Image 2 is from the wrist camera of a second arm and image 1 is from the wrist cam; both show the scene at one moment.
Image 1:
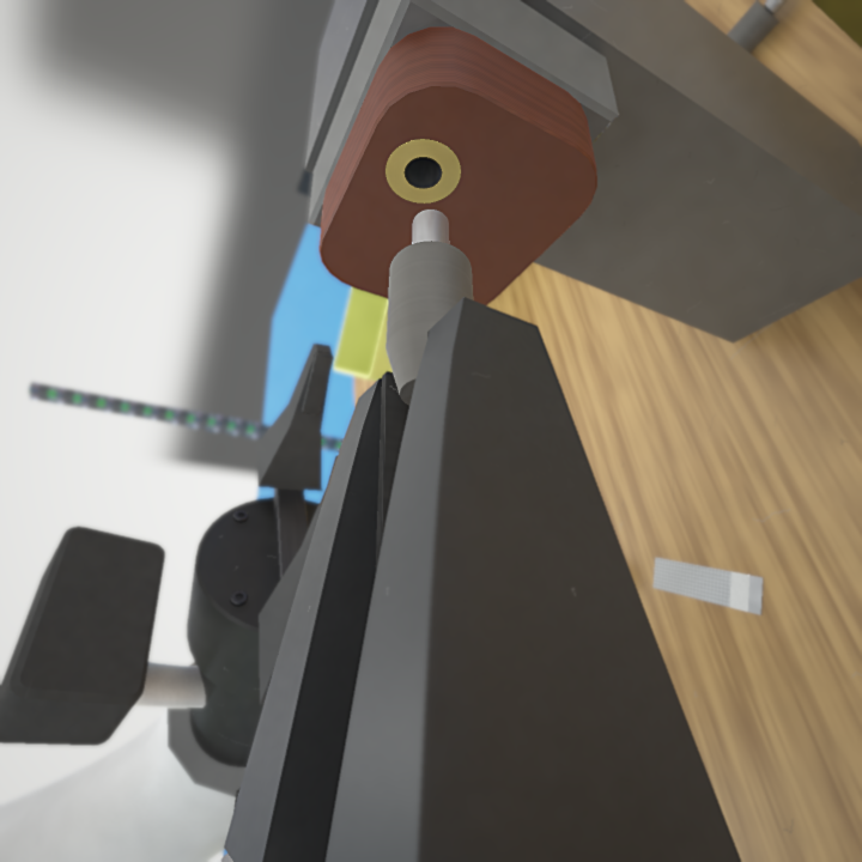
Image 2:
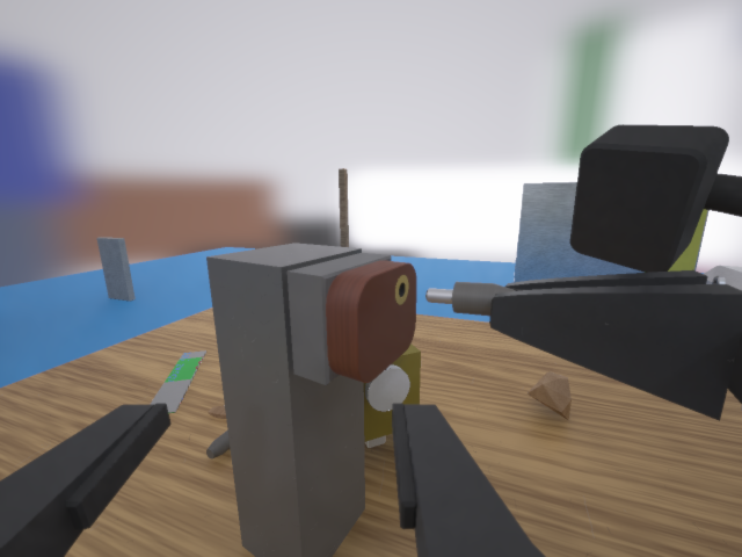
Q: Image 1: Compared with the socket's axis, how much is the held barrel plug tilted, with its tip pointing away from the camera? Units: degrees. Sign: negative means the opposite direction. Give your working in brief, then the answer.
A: If it were straight, the held barrel plug would be seen about 45° from end-on
It's seen about 39° from end-on
Its back end leans 45 - 39 = 6° nearer to the camera, so its tip points further from the camera
=> +6

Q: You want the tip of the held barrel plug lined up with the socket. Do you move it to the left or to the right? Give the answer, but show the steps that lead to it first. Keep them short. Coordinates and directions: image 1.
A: Tip at (430, 221), socket at (423, 173)
Gap along the axis ≈ 10.5 mm
Pushed straight in, it lands at (430, 171)
Its miss has a component of 7.0 px to the right
Scale that way ≈ 6.23 px/mm
Offset = 7.0 / 6.23 = 1.1 mm
=> Left

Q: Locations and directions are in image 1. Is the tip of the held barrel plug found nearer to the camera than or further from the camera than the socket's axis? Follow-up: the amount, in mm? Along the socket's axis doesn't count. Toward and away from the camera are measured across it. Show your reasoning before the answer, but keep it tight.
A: Image 1: tip at (430, 221), socket at (423, 173)
Image 2: tip at (427, 295), socket at (402, 289)
Let g be the gap along the axis, d the offset away from image 1's camera, and s the offset to the right in image 1
s ≈ 1.1 mm
In image 1 it looks 6.6 mm out along the axis: 0.65 g + 0.76 d - 0.01 s = 6.6
In image 2 it looks 9.9 mm out along the axis: 0.91 g - 0.3 d + 0.3 s = 9.9
Solving: g = 10.4 mm, d = -0.2 mm
=> 0.2 mm nearer
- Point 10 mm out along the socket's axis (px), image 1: (423, 220)
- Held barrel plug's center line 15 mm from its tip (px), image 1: (430, 294)
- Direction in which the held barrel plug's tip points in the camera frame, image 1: [0.00, -0.87, 0.49]
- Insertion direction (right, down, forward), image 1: [-0.01, -0.92, 0.40]
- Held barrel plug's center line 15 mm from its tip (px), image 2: (466, 298)
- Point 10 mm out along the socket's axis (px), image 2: (425, 293)
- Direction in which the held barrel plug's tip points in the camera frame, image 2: [-0.89, -0.05, 0.45]
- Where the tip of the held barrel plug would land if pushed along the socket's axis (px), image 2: (402, 291)
